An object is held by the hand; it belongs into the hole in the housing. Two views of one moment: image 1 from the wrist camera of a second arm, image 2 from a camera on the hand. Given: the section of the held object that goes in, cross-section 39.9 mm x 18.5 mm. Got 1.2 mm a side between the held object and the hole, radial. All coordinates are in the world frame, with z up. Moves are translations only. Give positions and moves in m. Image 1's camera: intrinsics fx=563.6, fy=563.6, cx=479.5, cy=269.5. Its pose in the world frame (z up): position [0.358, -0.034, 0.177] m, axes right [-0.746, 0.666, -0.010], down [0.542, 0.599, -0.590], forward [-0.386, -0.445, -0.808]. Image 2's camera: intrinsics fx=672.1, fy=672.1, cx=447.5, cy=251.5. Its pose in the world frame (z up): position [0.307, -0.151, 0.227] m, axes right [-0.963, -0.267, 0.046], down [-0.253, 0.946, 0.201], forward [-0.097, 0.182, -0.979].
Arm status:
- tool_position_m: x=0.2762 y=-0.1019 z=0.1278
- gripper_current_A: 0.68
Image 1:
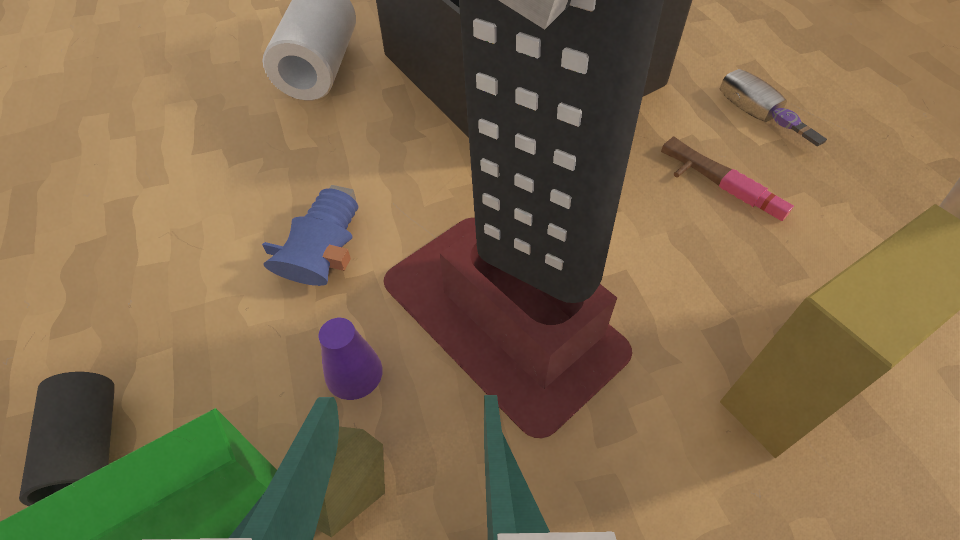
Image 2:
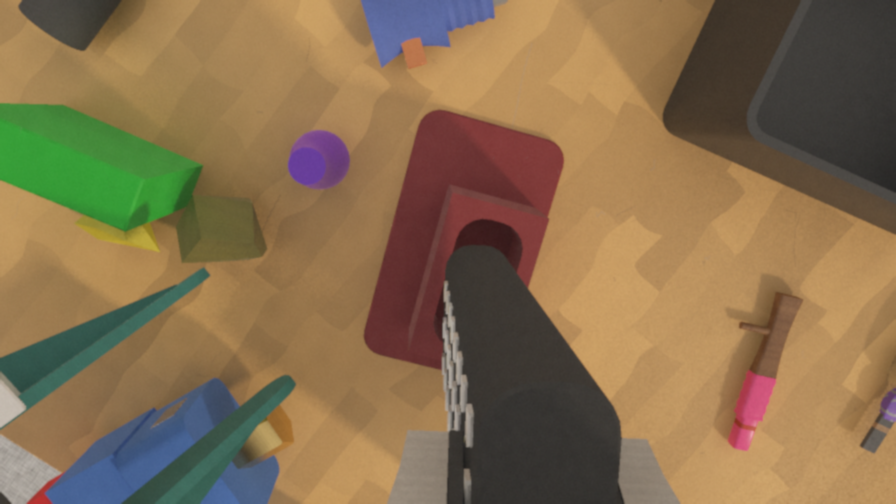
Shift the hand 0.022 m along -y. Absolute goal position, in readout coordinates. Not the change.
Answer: x=0.2762 y=-0.1239 z=0.1278
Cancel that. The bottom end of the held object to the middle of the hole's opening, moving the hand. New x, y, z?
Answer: x=0.2757 y=-0.1067 z=0.1153
